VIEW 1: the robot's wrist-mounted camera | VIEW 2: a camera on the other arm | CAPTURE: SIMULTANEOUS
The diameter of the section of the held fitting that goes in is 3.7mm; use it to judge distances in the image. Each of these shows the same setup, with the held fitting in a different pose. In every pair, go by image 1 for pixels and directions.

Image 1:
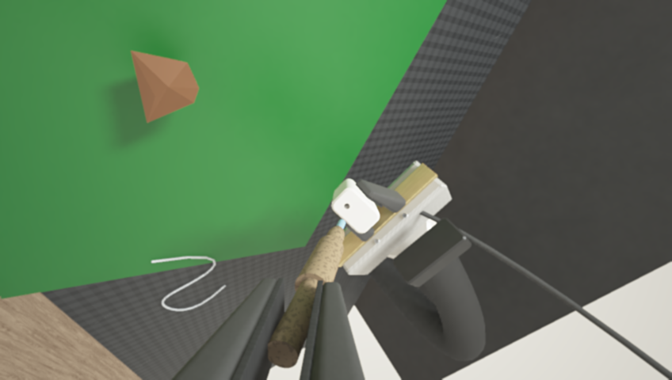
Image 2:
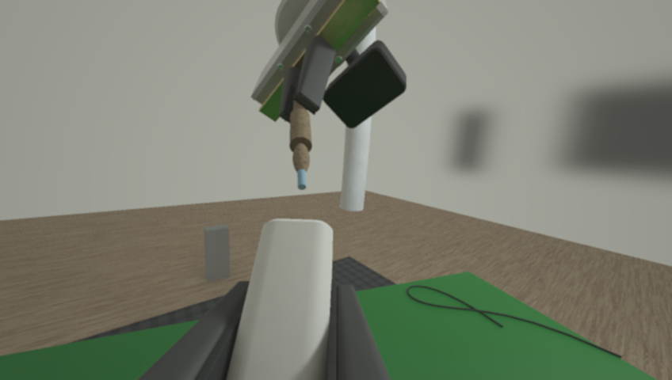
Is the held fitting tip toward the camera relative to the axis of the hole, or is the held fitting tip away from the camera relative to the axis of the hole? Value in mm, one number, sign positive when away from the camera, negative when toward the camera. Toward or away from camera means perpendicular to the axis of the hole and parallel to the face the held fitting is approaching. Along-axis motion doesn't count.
0.8
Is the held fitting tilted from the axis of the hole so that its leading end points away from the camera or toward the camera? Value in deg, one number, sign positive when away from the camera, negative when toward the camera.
-2
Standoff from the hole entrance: 27.8 mm

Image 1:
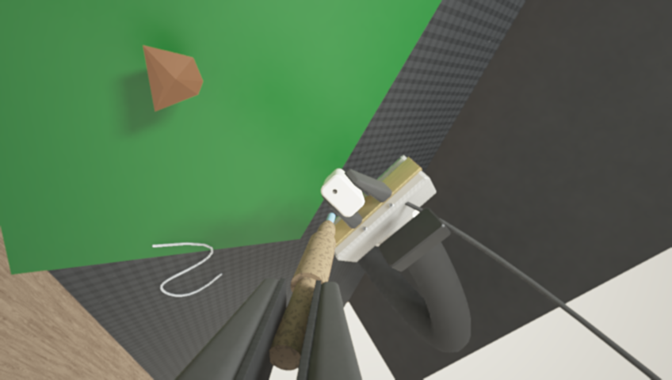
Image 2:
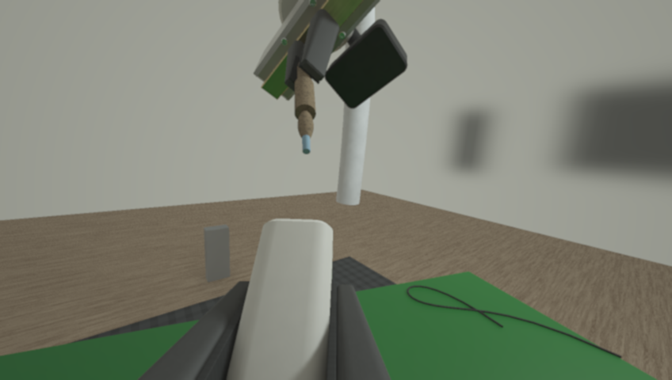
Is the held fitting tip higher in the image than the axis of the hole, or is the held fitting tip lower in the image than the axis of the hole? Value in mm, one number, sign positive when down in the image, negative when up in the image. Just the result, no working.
3.1
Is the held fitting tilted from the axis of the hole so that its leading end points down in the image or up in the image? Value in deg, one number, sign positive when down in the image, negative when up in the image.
-5
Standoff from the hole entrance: 44.9 mm

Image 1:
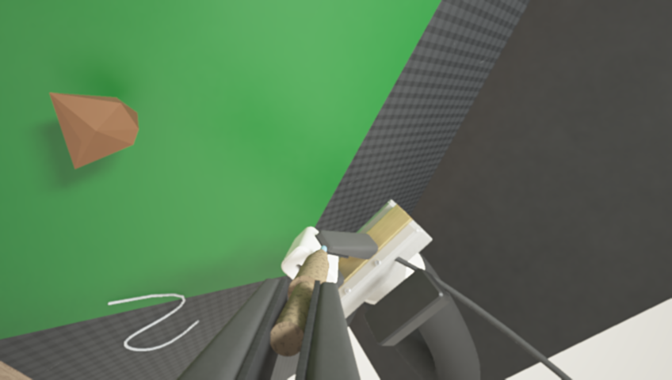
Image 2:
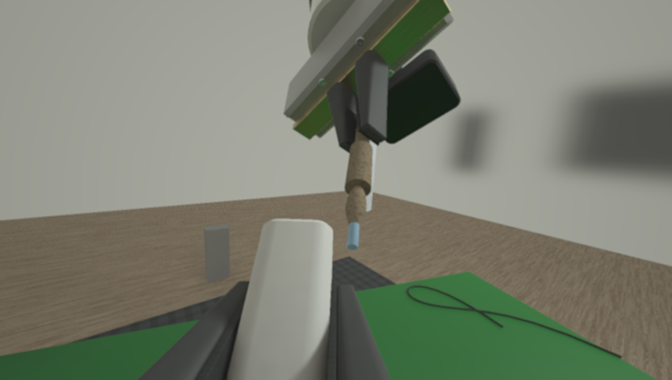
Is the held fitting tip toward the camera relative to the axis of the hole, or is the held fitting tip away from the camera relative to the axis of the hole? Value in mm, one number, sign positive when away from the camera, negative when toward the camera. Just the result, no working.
-14.6
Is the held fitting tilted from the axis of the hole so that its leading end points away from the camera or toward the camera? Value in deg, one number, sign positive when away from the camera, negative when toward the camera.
9
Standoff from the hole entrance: 0.4 mm

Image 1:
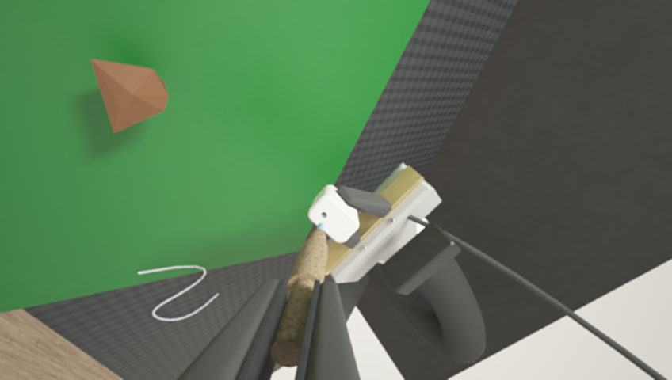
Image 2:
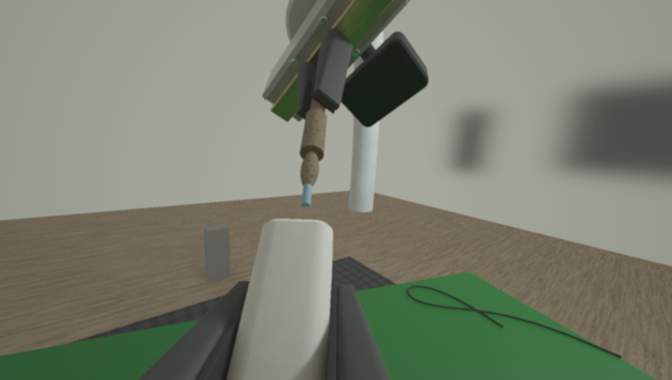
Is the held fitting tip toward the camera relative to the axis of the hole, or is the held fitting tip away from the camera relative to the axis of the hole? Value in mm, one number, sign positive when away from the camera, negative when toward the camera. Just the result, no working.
0.0
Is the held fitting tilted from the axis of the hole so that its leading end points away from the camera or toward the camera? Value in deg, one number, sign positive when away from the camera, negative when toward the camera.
0
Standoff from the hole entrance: 17.9 mm

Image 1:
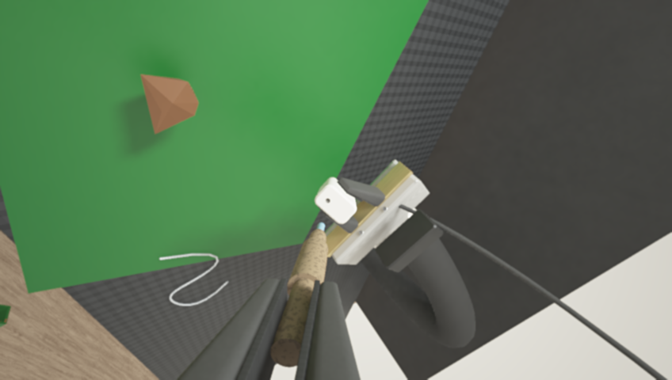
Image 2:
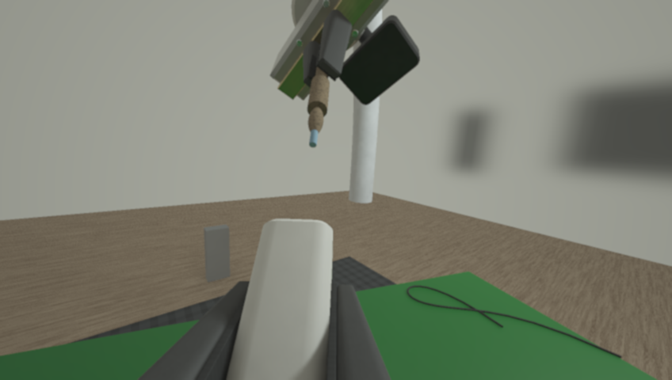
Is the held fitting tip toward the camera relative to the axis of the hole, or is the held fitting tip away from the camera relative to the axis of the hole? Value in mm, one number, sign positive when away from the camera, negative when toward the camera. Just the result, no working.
0.1
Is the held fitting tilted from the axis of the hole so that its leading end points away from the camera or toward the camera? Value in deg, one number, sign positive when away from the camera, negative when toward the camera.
0
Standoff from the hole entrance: 51.8 mm
